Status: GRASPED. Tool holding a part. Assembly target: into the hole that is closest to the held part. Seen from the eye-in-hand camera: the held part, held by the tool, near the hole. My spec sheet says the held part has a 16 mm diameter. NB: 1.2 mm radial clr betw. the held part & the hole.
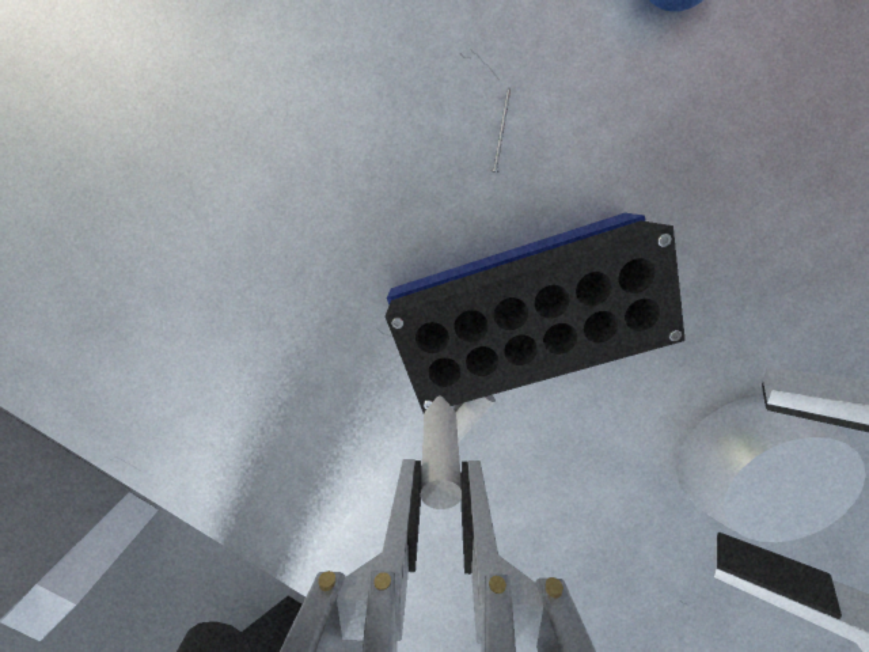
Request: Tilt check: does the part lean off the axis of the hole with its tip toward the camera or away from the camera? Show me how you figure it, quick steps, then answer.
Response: Tip at (439, 399)
50 mm back along its center line: (440, 474)
If it were straight, that would be at (440, 465)
The difference has a component of 9.6 px away from the camera
At about 1.99 px/mm, that's 9.6 / 1.99 = 4.8 mm
Its back end leans asin(4.8 / 50) = 6° that way, so its tip points toward the camera
So: Toward

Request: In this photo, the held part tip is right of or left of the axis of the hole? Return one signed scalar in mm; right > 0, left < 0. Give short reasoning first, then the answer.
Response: Tip at (439, 399), hole at (444, 372)
Gap along the axis ≈ 17.7 mm
Pushed straight in, it lands at (439, 382)
Its miss has a component of 5.4 px left
Scale that way ≈ 1.76 px/mm
Offset = 5.4 / 1.76 = 3.1 mm
So: -3.1

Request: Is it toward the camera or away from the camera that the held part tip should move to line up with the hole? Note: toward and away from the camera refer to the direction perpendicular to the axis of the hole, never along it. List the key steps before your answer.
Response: Tip at (439, 399), hole at (444, 372)
Gap along the axis ≈ 17.7 mm
Pushed straight in, it lands at (439, 382)
Its miss has a component of 10.0 px away from the camera
Scale that way ≈ 1.56 px/mm
Offset = 10.0 / 1.56 = 6.4 mm
So: Toward

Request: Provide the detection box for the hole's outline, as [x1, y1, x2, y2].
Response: [428, 357, 460, 386]

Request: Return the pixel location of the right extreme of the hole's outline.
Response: (460, 372)

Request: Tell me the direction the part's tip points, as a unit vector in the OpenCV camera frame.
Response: [0.00, -0.44, 0.90]

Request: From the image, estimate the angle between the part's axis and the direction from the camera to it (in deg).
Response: 37

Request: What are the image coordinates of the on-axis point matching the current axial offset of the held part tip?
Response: (445, 388)

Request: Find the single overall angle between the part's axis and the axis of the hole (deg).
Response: 6

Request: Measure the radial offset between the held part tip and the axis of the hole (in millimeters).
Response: 7.1
